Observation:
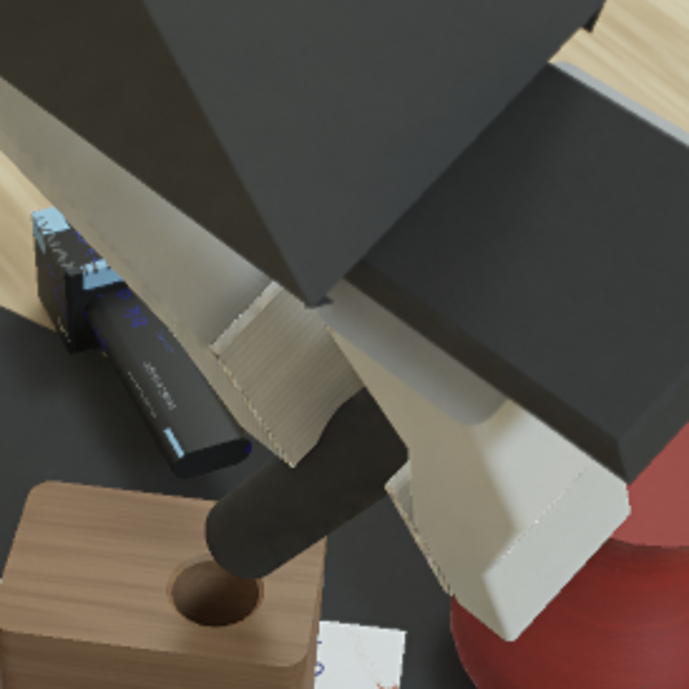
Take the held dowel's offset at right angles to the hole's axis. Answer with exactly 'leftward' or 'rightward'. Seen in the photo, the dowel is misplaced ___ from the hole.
rightward
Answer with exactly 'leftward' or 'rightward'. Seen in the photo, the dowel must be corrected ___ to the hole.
leftward
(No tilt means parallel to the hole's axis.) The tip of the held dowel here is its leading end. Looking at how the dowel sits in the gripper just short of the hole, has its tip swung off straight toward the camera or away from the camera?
Its tip has swung 21° away from the camera.
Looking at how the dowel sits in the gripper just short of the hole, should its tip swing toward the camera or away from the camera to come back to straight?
Its tip should swing 21° toward the camera.
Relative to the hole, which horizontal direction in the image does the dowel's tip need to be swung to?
Right
